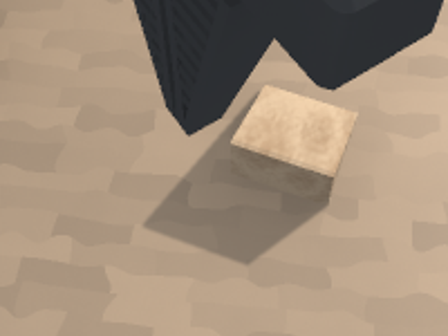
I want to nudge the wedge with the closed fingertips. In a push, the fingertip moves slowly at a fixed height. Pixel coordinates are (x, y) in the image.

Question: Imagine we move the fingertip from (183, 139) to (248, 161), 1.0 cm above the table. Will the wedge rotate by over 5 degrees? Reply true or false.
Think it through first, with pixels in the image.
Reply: In the image, it goes mostly right.
The center of mass is at (292, 145).
The push's line passes below the center of mass.
Pushing right, below the center of mass, turns it counterclockwise.
Answer: true
